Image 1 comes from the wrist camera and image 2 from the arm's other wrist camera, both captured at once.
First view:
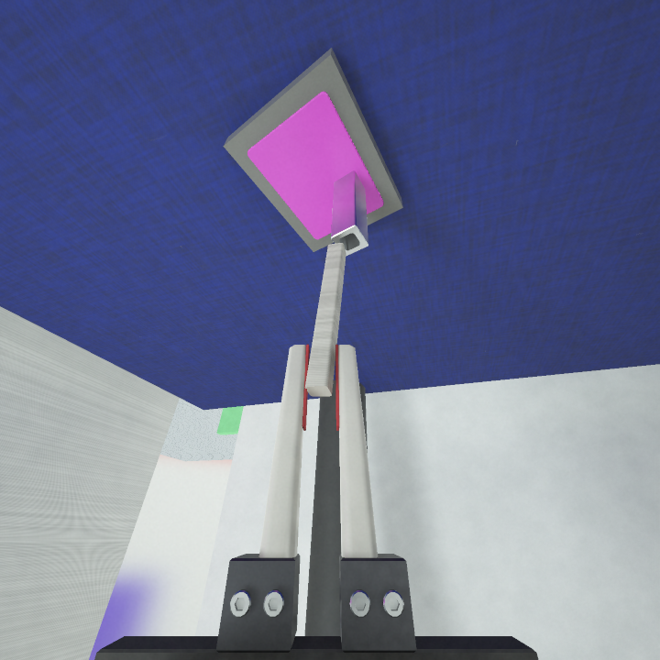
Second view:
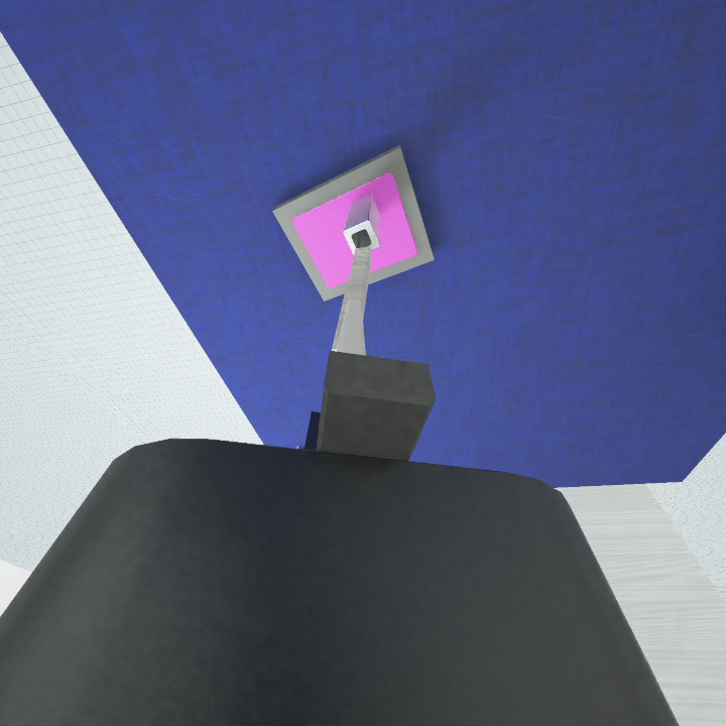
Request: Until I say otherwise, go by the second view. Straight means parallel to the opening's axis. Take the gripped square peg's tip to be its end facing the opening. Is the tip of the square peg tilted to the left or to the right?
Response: The tip is tilted to the right.
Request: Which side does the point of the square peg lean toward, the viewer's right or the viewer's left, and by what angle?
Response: The viewer's right, 2°
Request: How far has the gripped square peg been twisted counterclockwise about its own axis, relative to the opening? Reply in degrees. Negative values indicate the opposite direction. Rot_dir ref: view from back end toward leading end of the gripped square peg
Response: -19
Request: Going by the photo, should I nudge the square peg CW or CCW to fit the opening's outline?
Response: Nudge it 19° CCW.
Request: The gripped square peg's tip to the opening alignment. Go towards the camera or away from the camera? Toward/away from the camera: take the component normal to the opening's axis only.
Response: Towards
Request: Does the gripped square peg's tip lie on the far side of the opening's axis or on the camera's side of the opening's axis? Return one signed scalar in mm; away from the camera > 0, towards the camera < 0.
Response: 7
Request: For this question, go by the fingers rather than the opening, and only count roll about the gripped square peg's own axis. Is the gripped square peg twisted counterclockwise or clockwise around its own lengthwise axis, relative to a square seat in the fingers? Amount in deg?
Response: Counterclockwise, 14 deg
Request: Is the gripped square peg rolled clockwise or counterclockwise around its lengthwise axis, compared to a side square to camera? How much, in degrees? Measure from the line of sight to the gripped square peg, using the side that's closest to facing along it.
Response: Counterclockwise, 15 deg
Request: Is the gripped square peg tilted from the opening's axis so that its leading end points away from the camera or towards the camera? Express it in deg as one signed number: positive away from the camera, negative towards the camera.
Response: -3
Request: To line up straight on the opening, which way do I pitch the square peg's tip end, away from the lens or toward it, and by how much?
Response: Away from the lens, 3°
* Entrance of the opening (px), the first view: (349, 242)
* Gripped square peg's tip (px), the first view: (337, 250)
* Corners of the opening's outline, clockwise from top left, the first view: (337, 239), (353, 232), (361, 244), (346, 251)
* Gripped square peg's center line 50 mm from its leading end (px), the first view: (327, 322)
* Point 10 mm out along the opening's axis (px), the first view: (349, 254)
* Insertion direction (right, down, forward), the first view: [0.04, -0.82, 0.57]
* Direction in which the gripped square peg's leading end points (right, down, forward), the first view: [0.10, -0.80, 0.60]
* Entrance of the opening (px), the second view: (361, 239)
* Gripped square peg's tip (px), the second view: (363, 255)
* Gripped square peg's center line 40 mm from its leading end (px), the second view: (356, 294)
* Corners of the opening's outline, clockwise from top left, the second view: (350, 234), (365, 228), (372, 244), (357, 250)
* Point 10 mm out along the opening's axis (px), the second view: (360, 246)
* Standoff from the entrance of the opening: 4 mm
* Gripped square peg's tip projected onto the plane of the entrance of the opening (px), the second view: (363, 252)
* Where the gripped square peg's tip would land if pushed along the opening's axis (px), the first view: (337, 245)
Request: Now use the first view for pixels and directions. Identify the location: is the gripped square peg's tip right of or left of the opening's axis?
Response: Left
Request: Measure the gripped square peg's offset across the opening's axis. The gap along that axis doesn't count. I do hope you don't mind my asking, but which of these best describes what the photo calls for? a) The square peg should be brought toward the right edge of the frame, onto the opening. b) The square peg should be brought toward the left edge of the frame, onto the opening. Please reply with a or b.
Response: a
